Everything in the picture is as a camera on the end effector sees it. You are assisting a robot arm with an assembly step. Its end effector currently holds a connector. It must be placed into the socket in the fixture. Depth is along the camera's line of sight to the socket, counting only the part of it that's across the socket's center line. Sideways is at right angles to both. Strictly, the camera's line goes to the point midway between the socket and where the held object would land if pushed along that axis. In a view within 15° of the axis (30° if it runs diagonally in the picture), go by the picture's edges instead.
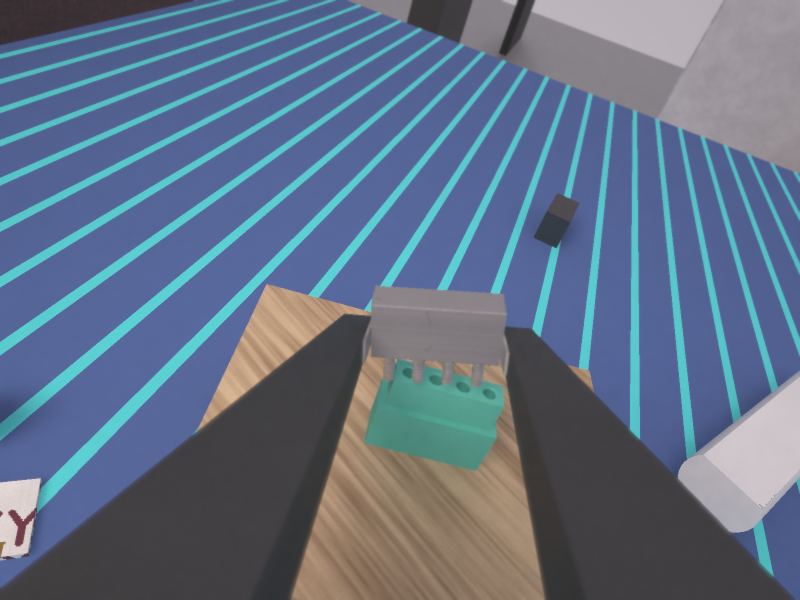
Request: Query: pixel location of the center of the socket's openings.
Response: (450, 382)

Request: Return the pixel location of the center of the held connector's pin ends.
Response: (432, 380)

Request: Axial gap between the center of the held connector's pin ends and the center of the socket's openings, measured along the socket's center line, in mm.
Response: 3 mm

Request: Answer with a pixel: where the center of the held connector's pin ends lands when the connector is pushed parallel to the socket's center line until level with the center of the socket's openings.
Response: (428, 387)

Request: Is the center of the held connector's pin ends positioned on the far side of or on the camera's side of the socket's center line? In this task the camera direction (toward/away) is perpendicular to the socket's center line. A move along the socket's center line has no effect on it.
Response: Camera's side

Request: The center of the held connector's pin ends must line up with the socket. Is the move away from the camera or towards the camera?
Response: Away

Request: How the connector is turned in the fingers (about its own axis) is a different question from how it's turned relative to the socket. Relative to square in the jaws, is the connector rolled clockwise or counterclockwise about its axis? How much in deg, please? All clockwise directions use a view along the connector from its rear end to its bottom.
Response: Counterclockwise, 1 degree

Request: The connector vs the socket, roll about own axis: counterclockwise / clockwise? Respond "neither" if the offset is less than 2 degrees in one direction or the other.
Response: neither

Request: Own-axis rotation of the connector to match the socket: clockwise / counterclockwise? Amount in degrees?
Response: Clockwise, 1 degree
